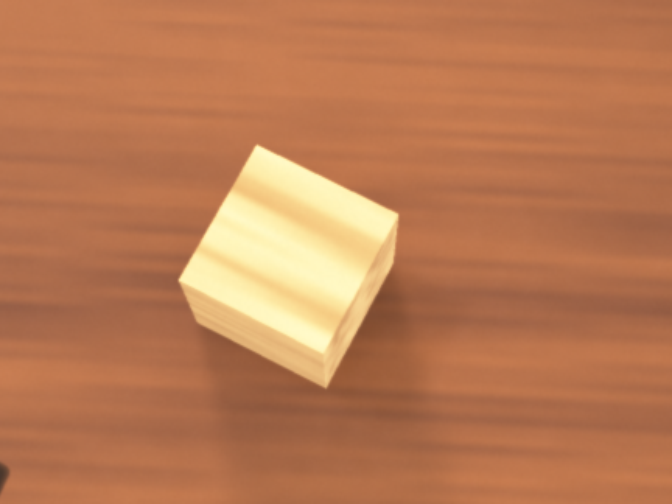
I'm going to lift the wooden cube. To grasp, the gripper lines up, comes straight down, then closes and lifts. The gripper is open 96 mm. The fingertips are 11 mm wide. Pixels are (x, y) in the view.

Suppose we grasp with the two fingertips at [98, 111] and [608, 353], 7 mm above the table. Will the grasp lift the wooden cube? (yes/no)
yes
